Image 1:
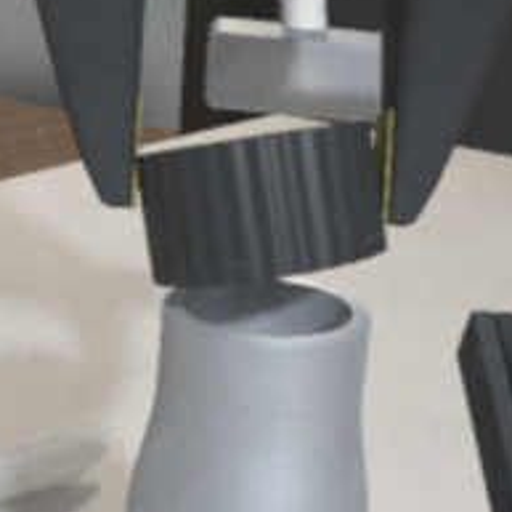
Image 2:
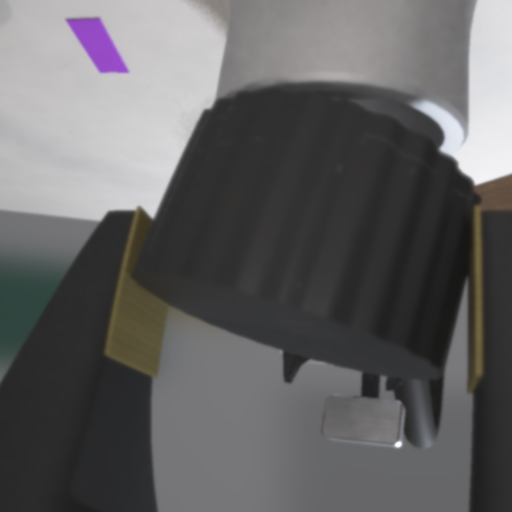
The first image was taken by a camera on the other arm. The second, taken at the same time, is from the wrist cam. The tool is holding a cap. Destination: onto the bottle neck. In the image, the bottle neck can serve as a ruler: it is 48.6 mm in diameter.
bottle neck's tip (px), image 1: (267, 305)
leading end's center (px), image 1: (270, 264)
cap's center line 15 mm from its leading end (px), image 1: (260, 199)
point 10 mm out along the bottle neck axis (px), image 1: (270, 264)
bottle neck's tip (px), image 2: (339, 136)
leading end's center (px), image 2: (335, 181)
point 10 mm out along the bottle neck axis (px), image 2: (335, 186)
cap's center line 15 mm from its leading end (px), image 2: (309, 256)
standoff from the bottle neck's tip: 9.4 mm
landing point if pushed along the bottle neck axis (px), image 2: (338, 133)
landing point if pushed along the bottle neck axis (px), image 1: (267, 303)

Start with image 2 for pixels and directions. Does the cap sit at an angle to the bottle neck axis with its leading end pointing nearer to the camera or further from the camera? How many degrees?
9 deg further

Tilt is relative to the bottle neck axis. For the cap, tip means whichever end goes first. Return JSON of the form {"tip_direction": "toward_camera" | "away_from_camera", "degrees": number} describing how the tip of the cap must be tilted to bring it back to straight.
{"tip_direction": "toward_camera", "degrees": 9}

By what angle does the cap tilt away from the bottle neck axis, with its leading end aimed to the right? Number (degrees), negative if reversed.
14

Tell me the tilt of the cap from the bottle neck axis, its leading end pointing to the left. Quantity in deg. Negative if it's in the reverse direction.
-14
